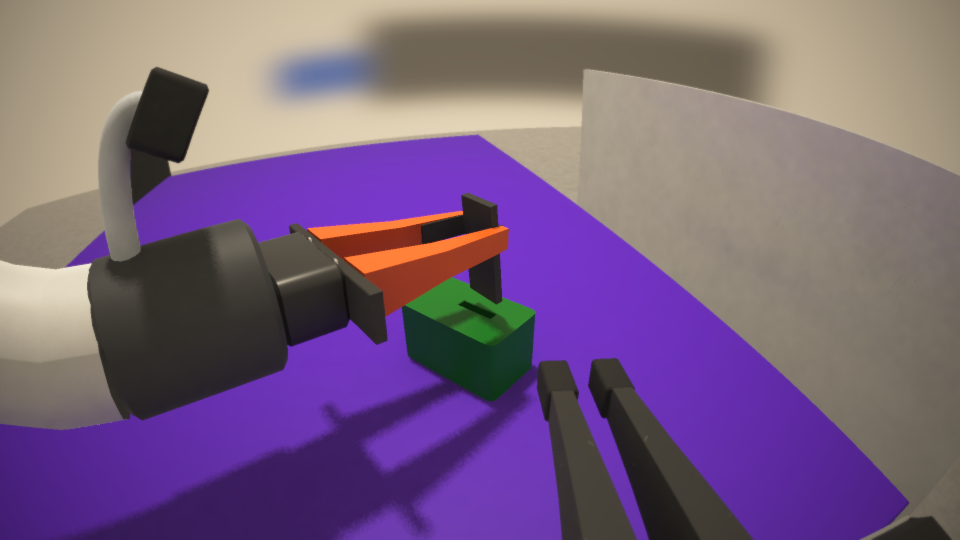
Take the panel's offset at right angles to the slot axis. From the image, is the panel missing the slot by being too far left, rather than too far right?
No
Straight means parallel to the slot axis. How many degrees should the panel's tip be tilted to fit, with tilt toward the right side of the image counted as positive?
-3°
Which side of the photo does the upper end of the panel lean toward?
The left.
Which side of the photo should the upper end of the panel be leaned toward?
The right.
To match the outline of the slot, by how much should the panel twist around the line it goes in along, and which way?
Anticlockwise, 11°.
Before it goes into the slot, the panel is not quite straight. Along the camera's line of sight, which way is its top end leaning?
Toward the camera
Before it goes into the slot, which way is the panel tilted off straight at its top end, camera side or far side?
Camera side
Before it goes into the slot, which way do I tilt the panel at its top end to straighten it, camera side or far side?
Far side
